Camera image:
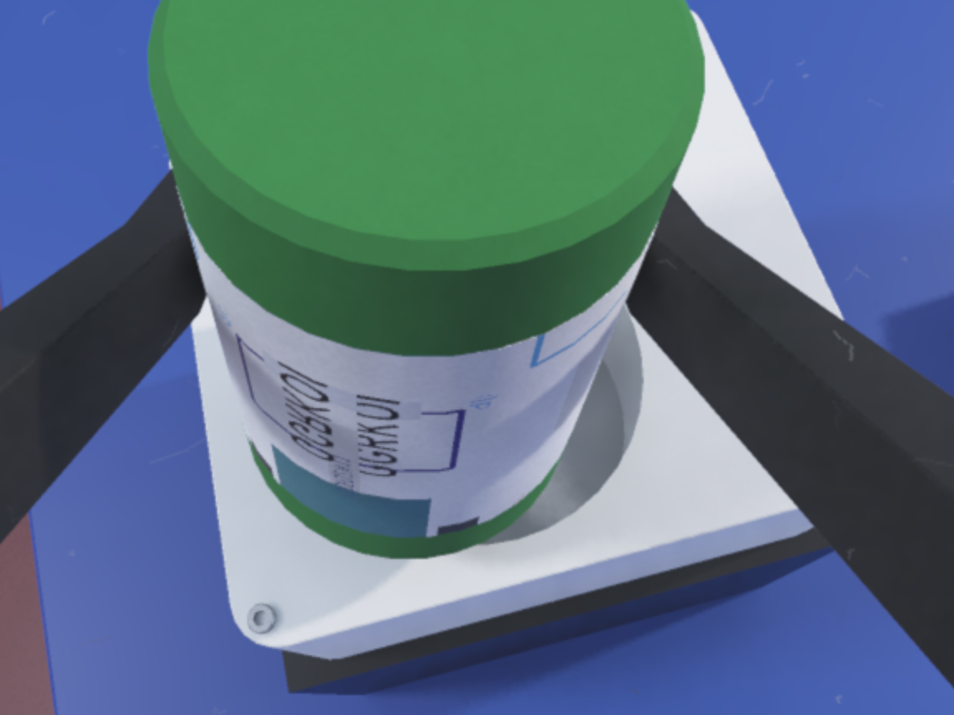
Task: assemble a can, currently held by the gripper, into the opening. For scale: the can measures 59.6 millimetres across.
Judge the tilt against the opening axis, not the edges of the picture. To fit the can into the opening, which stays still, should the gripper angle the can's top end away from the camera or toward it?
Angle the top end 6 degrees toward the camera.
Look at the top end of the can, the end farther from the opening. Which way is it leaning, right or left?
Right
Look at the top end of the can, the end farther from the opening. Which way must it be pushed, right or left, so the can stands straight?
Left
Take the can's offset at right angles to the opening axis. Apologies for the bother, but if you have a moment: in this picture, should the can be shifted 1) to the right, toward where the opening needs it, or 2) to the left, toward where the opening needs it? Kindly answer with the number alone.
1
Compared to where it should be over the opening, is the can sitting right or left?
left
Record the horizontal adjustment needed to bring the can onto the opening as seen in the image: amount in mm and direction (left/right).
13.4 mm right
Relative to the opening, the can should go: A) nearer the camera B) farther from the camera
B
